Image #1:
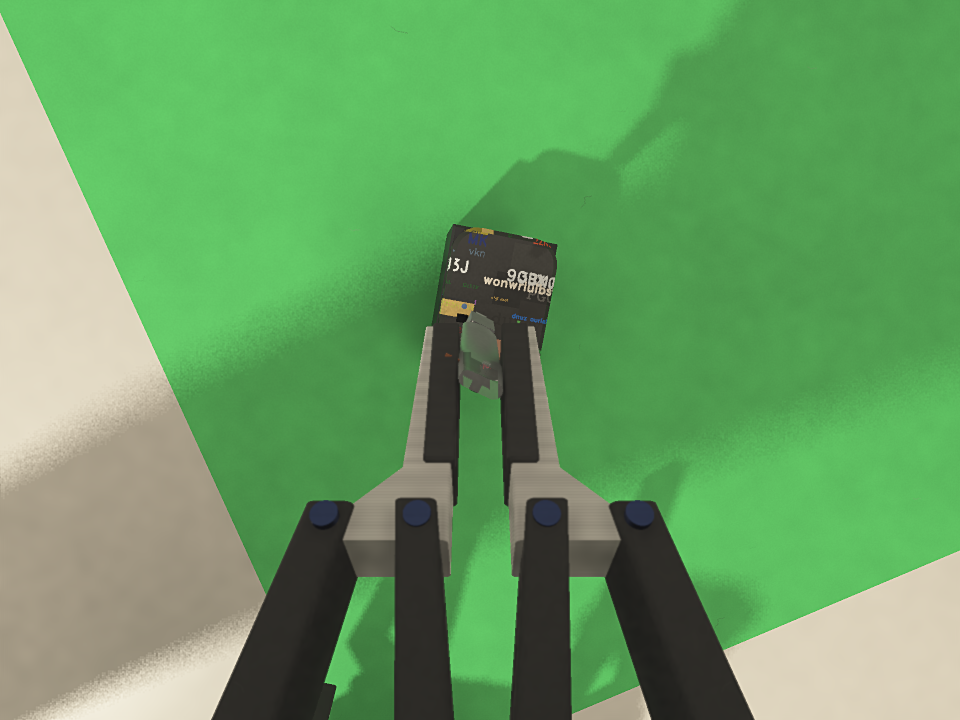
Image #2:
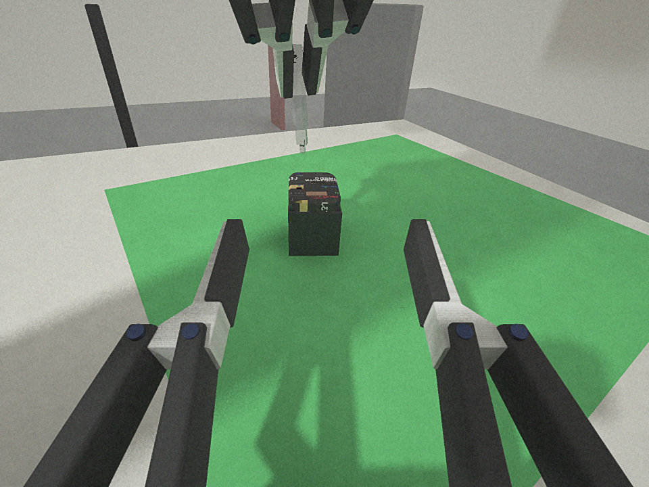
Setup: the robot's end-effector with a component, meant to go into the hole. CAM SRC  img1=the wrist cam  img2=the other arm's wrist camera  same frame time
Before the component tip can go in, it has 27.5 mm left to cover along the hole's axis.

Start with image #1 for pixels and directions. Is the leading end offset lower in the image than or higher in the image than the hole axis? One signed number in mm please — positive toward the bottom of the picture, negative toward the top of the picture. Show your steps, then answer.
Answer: Leading end at [479, 317], hole at [462, 318]
Gap along the axis ≈ 27.5 mm
Pushed straight in, it lands at [470, 314]
Its miss has a component of 3.8 px toward the top of the picture
Scale that way ≈ 2.78 px/mm
Offset = 3.8 / 2.78 = 1.4 mm
So: -1.4
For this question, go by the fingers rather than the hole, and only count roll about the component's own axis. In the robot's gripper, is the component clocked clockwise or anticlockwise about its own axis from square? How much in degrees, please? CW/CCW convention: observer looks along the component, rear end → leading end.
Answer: Clockwise, 26°
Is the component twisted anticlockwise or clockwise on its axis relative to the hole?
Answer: Clockwise
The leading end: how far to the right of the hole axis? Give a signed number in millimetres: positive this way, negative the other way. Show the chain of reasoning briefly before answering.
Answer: Leading end at [479, 317], hole at [462, 318]
Gap along the axis ≈ 27.5 mm
Pushed straight in, it lands at [470, 314]
Its miss has a component of 8.1 px to the right
Scale that way ≈ 2.76 px/mm
Offset = 8.1 / 2.76 = 2.9 mm
So: 2.9
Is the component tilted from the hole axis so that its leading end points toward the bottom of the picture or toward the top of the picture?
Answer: Up
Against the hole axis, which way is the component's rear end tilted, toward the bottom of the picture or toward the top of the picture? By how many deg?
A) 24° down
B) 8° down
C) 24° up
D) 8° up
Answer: B
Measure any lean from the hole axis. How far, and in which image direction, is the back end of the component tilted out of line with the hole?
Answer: 6° to the left
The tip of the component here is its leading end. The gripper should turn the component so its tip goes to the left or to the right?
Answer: So the tip goes to the left.
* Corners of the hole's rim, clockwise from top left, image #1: [457, 313], [468, 315], [467, 323], [455, 321]
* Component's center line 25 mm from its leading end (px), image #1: [479, 335]
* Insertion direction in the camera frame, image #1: [-0.11, -0.12, 0.99]
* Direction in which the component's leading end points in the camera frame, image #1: [0.00, -0.27, 0.96]
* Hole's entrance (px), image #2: [299, 188]
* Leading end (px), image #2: [302, 152]
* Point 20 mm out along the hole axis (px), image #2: [299, 163]
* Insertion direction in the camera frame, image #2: [-0.05, 0.82, 0.58]
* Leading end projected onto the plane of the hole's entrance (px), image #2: [302, 187]
